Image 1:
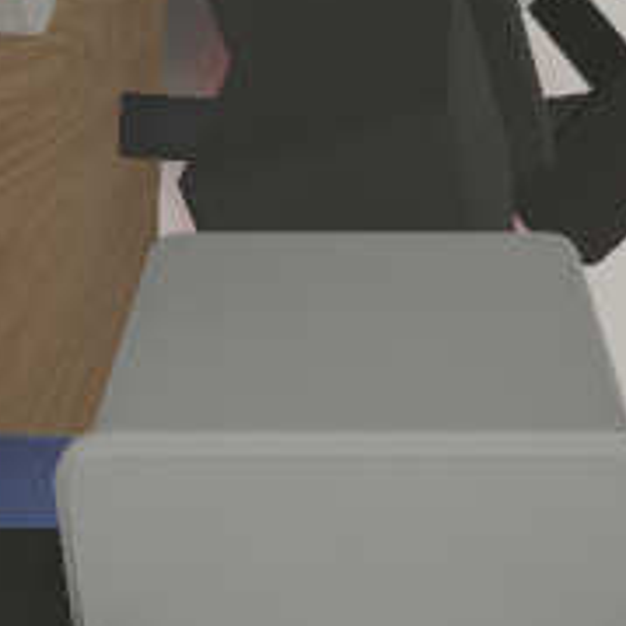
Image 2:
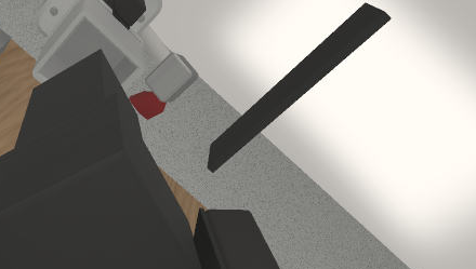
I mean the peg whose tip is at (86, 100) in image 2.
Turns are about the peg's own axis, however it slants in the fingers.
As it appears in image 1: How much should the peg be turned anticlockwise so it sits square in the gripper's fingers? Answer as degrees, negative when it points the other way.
+31
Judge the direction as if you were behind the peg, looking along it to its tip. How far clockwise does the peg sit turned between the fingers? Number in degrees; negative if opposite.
-31
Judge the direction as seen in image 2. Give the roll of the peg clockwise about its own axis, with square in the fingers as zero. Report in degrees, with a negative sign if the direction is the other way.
-31
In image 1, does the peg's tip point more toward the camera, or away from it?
Toward
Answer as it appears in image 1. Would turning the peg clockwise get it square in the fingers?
No
